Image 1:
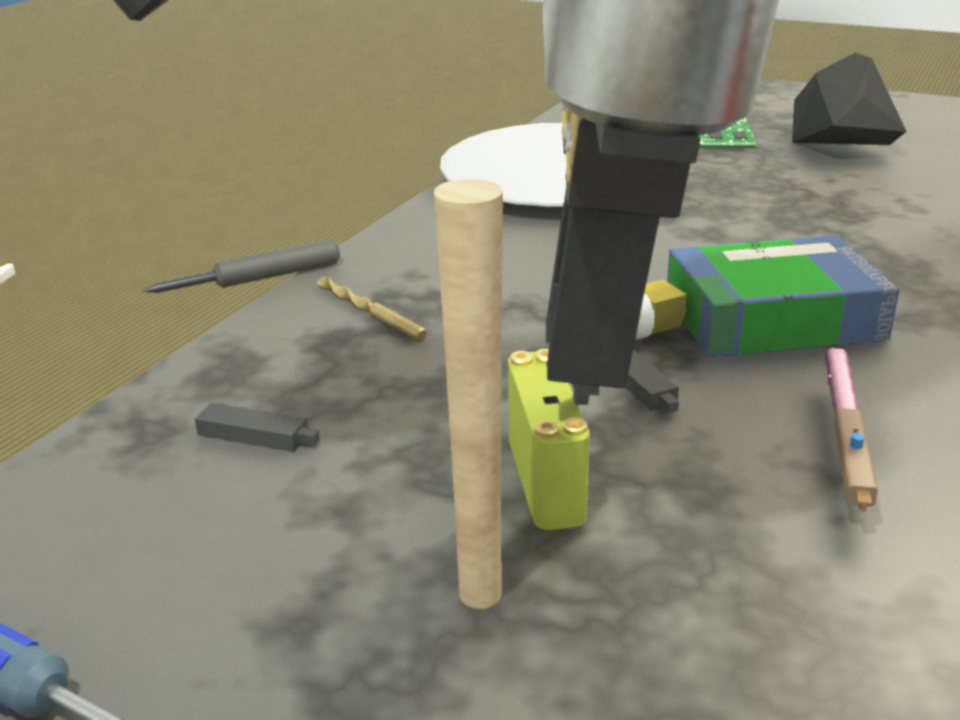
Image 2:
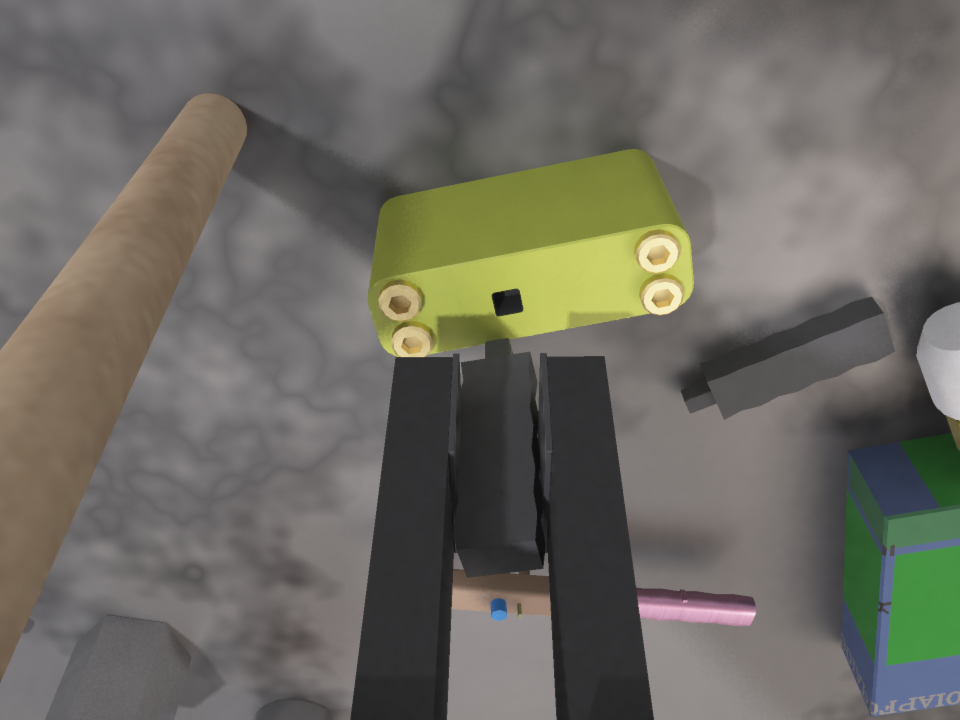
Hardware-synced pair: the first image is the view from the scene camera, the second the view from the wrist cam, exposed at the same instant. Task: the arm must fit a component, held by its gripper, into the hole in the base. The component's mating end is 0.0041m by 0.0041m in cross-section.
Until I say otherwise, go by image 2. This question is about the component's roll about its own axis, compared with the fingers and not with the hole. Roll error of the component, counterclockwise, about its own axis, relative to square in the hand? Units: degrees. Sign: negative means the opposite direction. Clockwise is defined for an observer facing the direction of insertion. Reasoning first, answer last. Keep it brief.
Across its leading end, its midline runs from (487, 350) to (511, 346)
Square in the fingers, that would run from (487, 348) to (511, 348)
So it's rolled about 11° counterclockwise
Answer: 11

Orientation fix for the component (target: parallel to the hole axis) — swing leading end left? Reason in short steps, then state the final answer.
Leading end at (499, 348)
30 mm back along its center line: (499, 486)
If it were straight, that would be at (509, 468)
The difference has a component of 10.8 px left
At about 7.1 px/mm, that's 10.8 / 7.1 = 1.5 mm
Its rear end leans asin(1.5 / 30) = 3° that way, so its leading end points right
Answer: Yes

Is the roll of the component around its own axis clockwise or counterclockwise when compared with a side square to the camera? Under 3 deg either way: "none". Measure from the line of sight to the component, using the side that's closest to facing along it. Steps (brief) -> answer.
Across its leading end, its midline runs from (487, 350) to (511, 346)
Square to the camera, that would run from (487, 348) to (511, 348)
So it's rolled about 11° counterclockwise
Answer: Counterclockwise

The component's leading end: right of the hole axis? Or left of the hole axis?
Left

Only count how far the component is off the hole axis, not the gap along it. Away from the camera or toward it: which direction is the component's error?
Away from the camera.

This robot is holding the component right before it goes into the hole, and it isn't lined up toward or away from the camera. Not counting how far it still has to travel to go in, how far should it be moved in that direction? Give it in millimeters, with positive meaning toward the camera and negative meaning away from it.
+8.4 mm

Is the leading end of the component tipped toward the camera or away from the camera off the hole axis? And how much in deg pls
7 deg toward

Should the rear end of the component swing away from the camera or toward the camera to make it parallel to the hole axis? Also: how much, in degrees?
7 deg toward

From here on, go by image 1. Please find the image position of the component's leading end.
(580, 401)

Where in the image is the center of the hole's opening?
(551, 400)

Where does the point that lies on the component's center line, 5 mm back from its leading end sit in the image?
(582, 387)

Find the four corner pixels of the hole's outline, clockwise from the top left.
(541, 396), (557, 395), (560, 403), (544, 404)

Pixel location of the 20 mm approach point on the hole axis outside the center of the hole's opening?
(551, 340)

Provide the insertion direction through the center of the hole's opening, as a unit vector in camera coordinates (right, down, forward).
[0.02, 0.87, 0.49]

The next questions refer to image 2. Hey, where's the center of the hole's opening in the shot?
(507, 302)

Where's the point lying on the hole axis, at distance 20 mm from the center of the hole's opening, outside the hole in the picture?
(514, 374)

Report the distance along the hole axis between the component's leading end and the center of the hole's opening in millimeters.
0.5 mm

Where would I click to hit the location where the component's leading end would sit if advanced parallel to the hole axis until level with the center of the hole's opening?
(499, 346)

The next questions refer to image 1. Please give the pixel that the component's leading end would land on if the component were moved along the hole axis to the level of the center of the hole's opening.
(580, 402)

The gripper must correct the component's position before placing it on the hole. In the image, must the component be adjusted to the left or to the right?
To the left

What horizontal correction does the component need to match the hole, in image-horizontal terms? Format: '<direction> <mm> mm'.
left 8.6 mm
